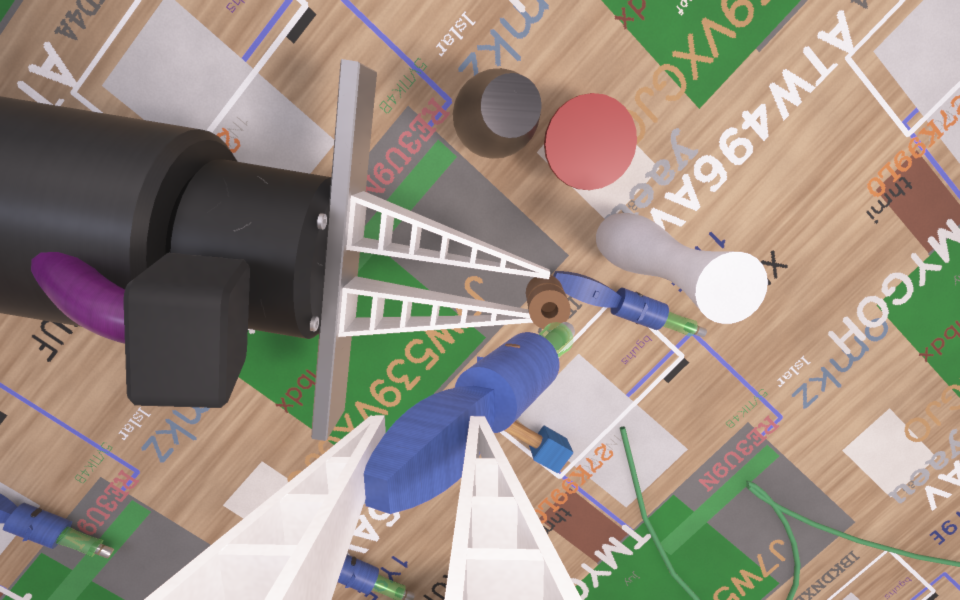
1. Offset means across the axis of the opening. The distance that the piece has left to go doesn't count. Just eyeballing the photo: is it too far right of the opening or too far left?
It's too far right.
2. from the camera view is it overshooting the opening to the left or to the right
to the right
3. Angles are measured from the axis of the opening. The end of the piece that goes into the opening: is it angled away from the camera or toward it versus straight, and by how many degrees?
Away from the camera, 9°
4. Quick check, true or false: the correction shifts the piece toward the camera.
False
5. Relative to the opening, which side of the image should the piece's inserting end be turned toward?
Left
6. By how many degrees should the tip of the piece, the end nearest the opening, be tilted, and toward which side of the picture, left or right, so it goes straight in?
24° to the left
